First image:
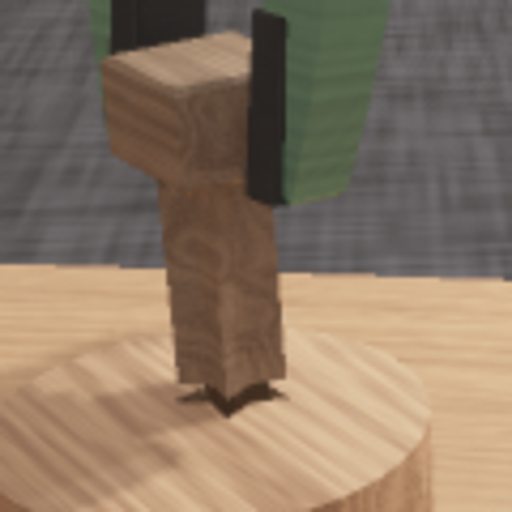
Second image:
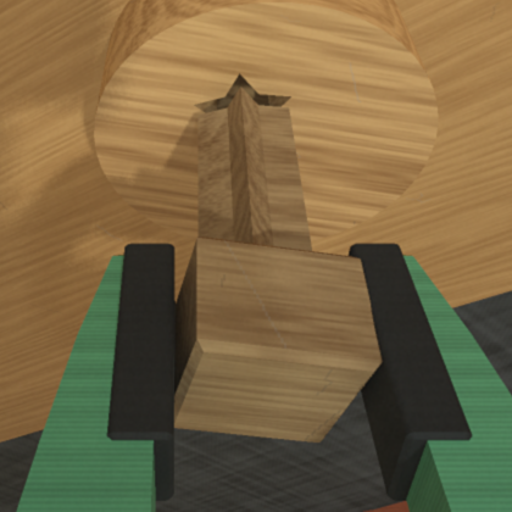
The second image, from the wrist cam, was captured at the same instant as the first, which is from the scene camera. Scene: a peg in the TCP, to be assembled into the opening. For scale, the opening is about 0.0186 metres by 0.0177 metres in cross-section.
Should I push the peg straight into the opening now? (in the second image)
Yes. It's lined up and straight, so slide it straight in.
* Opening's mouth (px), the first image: [234, 391]
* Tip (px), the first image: [234, 373]
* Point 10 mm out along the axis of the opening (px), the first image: [229, 333]
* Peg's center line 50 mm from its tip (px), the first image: [206, 68]
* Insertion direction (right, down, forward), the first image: [0.00, 0.91, 0.41]
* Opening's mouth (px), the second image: [243, 112]
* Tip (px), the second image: [244, 122]
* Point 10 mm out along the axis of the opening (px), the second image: [246, 150]
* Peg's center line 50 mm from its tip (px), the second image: [265, 390]
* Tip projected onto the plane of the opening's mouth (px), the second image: [243, 111]
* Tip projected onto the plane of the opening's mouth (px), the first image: [235, 390]
